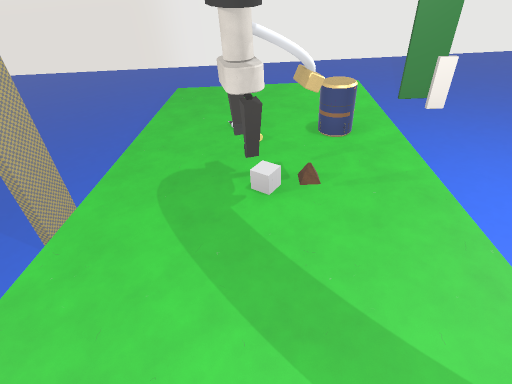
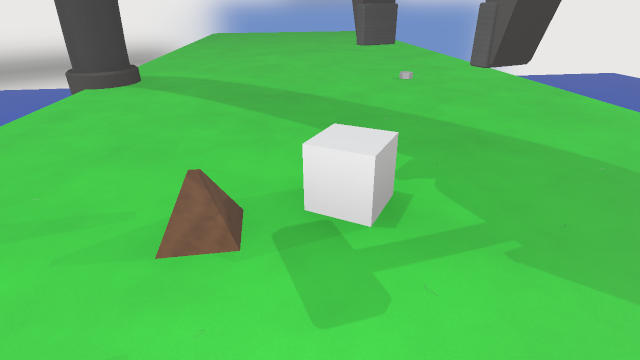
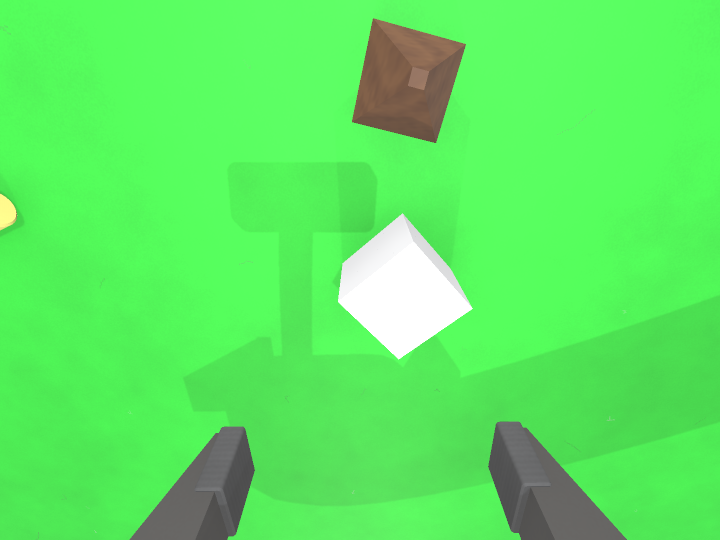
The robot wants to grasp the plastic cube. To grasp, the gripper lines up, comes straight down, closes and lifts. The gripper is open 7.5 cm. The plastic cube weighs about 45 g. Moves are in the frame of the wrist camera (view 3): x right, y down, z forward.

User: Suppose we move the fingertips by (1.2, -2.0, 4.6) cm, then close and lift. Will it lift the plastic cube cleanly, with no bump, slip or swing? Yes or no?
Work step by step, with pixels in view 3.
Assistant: Open fingertips: (310, 350) and (479, 346)
Their height above the table: 2.7 cm
Way in: clear.
The fingers overlap it by 1.0 cm from their tips.
They meet a corner or a slope.
That's too steep for friction to hold.
Answer: No

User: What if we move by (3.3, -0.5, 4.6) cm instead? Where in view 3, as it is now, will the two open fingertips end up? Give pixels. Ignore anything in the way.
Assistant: (357, 383) and (526, 380)

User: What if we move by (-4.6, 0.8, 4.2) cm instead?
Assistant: (173, 417) and (347, 414)
